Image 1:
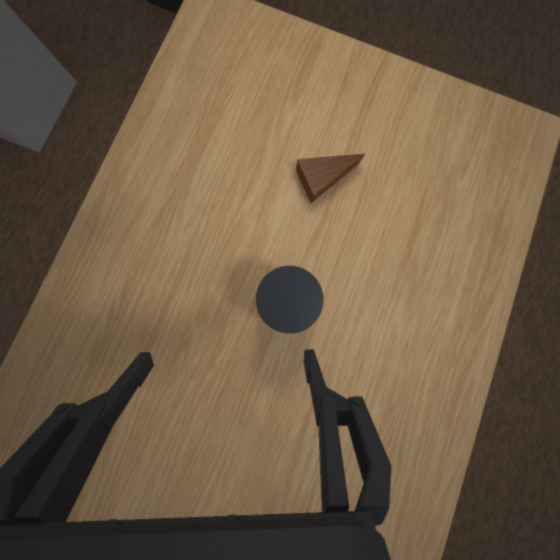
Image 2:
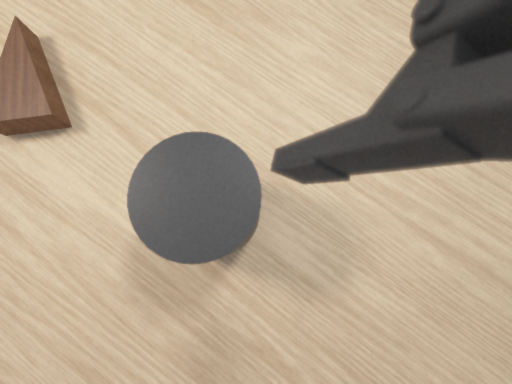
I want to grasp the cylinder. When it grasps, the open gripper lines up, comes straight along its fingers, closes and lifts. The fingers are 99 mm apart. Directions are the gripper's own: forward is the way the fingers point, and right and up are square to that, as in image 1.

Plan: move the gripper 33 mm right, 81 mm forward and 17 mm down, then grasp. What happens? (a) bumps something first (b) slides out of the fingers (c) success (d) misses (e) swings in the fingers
c
